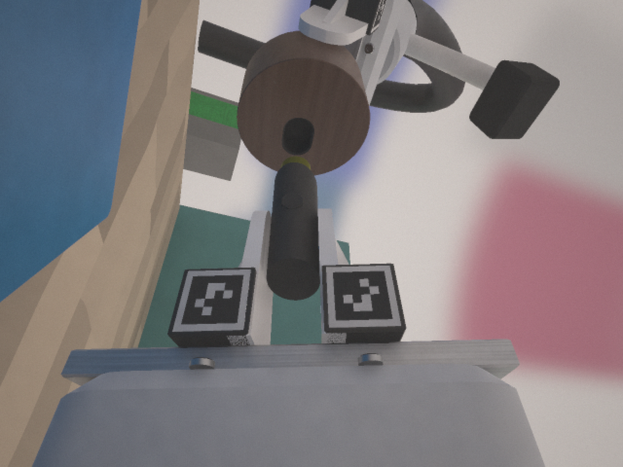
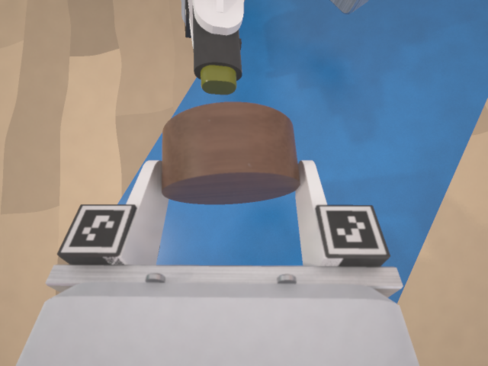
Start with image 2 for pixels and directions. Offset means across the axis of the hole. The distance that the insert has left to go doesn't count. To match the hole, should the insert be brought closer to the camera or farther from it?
Closer
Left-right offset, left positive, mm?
-2.3 mm
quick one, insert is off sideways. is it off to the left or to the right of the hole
to the right
